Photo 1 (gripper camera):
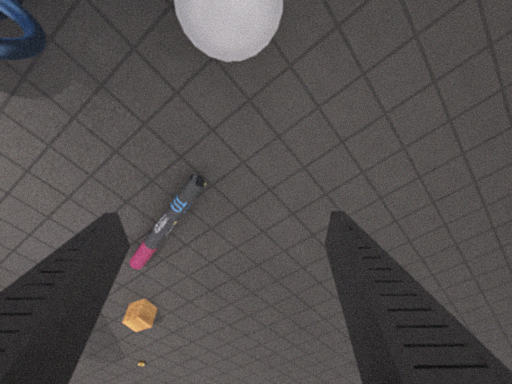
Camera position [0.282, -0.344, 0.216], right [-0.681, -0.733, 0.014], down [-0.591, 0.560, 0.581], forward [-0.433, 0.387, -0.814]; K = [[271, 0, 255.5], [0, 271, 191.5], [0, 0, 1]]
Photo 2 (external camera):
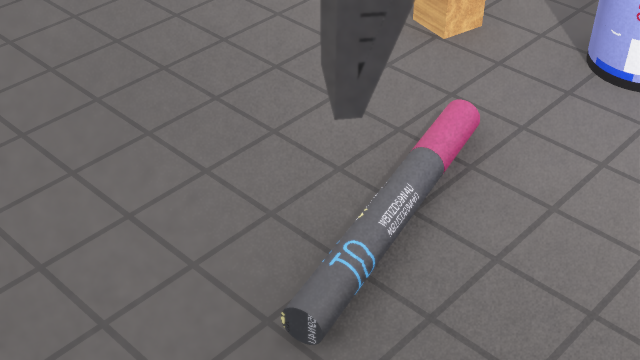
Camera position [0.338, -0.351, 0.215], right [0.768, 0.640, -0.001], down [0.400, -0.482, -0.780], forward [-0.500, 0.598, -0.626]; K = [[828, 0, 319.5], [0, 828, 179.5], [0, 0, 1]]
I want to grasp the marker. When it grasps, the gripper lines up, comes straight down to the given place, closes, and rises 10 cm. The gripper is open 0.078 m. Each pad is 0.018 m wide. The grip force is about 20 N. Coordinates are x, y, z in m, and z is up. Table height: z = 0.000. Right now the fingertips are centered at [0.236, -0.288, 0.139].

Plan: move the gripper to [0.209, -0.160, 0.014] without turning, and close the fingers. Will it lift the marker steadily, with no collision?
No.

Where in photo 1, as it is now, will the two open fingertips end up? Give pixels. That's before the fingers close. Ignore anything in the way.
[126, 221] and [206, 221]

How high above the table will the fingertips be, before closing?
0.014 m

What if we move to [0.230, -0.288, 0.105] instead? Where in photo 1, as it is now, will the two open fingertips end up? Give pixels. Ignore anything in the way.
[162, 188] and [319, 187]

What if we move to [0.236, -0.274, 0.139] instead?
[105, 247] and [298, 246]

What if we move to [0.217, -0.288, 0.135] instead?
[168, 246] and [350, 245]

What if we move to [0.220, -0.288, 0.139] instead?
[159, 250] and [349, 249]
